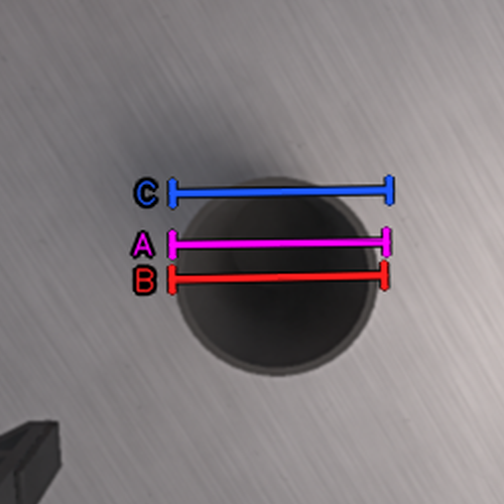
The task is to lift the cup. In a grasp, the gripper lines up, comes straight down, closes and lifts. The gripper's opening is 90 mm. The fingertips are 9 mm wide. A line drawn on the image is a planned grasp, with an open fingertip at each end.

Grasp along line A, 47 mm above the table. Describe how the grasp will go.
It's held firmly, and lifts cleanly.
